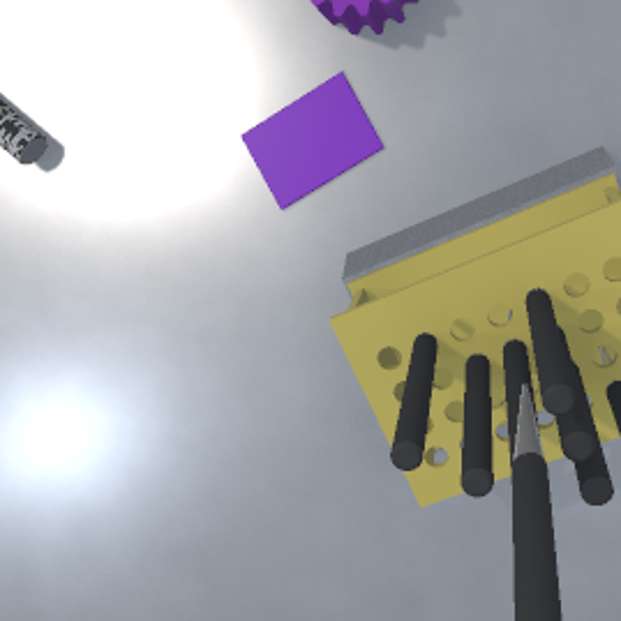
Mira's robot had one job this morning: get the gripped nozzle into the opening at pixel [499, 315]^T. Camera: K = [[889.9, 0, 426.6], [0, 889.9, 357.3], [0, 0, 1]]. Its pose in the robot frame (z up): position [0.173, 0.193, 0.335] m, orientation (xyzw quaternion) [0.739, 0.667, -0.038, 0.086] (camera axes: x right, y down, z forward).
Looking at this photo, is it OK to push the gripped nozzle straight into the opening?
No. Move the gripped nozzle 5.1 mm left and 4.1 mm to the near side. Then slide it straight in.

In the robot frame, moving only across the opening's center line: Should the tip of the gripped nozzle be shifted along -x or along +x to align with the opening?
-x

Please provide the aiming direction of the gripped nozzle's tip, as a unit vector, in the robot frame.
[-0.32, -0.05, -0.95]

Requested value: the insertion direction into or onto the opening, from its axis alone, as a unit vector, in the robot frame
[-0.28, -0.08, -0.96]

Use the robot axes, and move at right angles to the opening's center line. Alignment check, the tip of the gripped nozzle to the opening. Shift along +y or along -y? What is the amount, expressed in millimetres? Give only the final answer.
-y, 4.9 mm

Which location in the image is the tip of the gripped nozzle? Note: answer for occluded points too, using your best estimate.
(524, 386)

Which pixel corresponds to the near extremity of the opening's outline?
(498, 303)

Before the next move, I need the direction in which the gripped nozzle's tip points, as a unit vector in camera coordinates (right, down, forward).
[0.08, -0.38, 0.92]

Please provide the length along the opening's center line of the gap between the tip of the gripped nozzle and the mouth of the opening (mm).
49.8 mm

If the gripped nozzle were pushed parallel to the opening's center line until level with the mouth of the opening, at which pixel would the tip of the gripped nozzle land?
(517, 325)
